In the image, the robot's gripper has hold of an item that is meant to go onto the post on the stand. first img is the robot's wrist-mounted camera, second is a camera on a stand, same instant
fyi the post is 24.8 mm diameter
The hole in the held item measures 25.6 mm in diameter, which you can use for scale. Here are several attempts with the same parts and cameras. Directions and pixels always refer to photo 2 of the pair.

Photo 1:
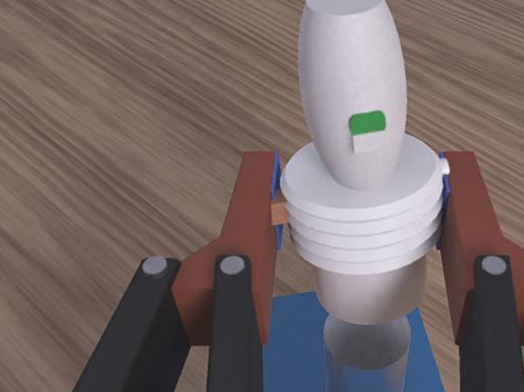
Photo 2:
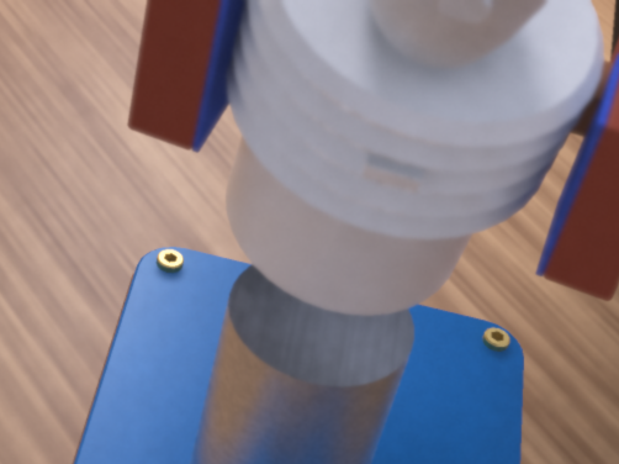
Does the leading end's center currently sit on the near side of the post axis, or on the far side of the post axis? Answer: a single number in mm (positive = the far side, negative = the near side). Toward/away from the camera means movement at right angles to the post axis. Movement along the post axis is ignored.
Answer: -2.1

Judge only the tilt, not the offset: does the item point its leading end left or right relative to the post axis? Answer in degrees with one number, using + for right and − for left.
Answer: -5

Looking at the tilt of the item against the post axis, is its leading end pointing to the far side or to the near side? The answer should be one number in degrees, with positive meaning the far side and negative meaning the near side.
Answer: +10
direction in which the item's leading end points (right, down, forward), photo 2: [-0.22, 0.57, 0.79]

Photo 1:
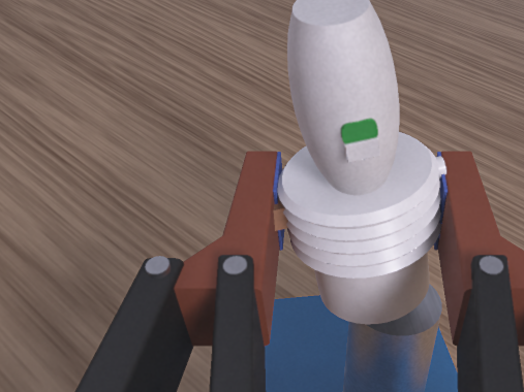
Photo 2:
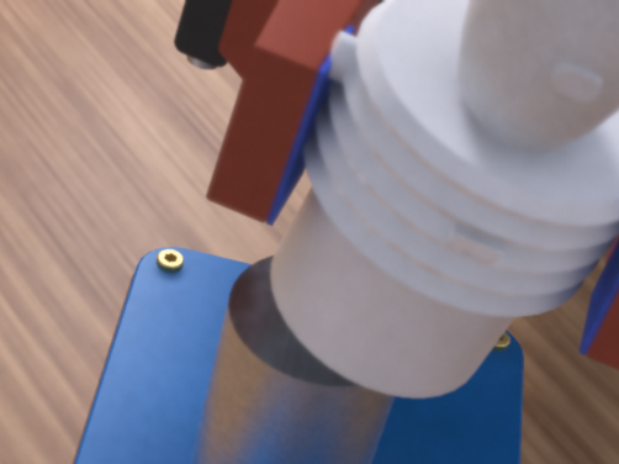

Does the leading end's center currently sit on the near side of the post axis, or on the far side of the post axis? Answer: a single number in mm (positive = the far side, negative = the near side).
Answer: -1.5

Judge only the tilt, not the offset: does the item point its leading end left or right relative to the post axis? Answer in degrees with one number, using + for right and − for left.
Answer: -11
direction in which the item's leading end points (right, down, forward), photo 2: [-0.37, 0.65, 0.66]

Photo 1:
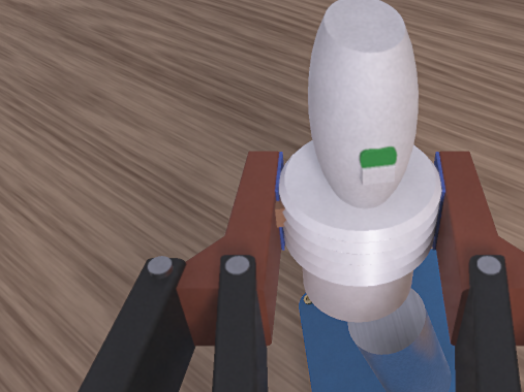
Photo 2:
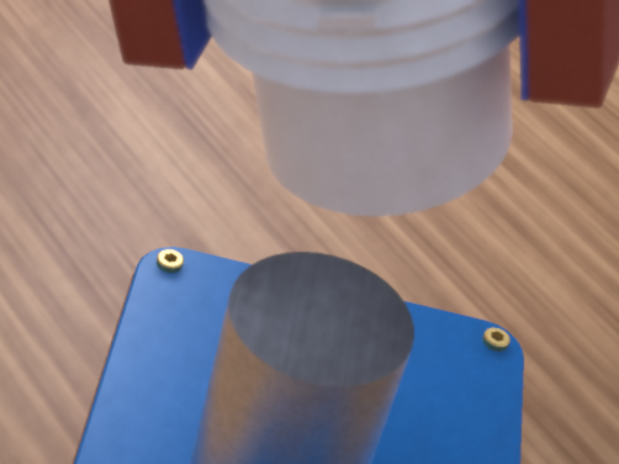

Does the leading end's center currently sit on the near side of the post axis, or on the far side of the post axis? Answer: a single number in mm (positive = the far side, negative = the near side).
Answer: +2.5

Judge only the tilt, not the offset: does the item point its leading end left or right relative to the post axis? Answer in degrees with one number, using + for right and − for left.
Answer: +17

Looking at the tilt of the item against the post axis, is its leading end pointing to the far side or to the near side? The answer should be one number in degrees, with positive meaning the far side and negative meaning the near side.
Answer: +4
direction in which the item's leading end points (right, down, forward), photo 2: [0.12, 0.72, 0.68]

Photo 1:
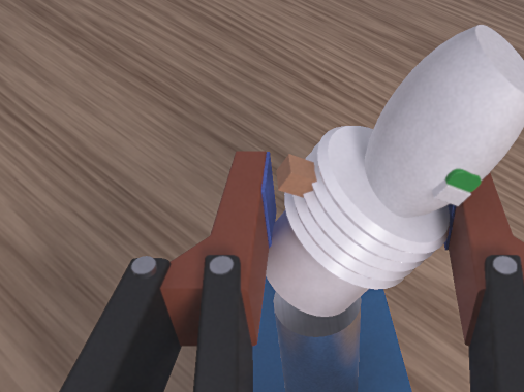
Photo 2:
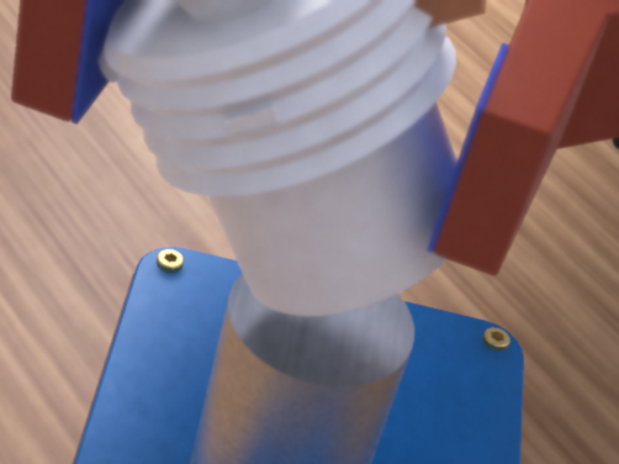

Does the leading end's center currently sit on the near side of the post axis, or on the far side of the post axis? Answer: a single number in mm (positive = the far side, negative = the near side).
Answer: -0.3

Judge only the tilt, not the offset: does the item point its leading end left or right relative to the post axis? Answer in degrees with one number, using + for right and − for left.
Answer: +33

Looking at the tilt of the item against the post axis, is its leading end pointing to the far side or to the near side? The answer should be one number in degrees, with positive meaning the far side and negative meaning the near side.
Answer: -3
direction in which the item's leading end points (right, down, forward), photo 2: [0.35, 0.78, 0.52]
